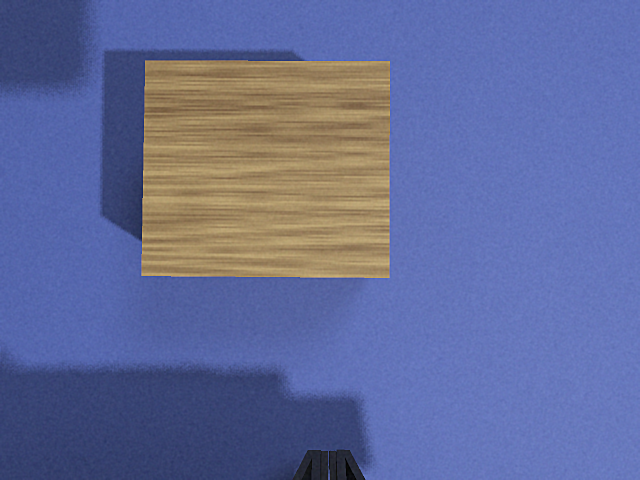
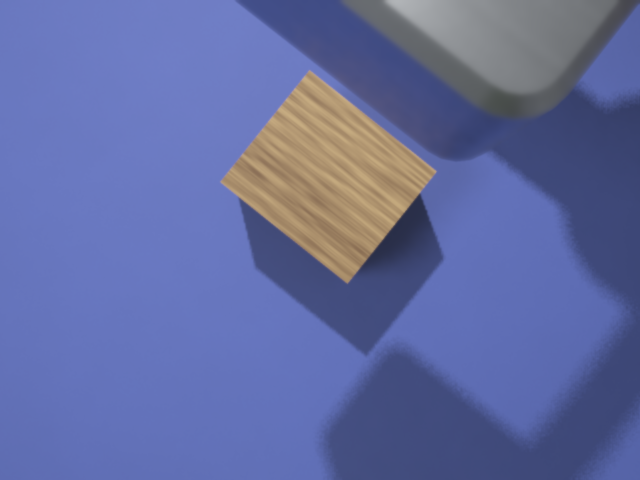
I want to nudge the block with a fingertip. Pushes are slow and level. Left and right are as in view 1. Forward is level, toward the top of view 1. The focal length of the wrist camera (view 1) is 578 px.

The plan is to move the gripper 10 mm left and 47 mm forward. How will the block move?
It slides along with almost no turn.

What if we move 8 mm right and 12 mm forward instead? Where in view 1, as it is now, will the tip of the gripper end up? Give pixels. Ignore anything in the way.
[364, 401]
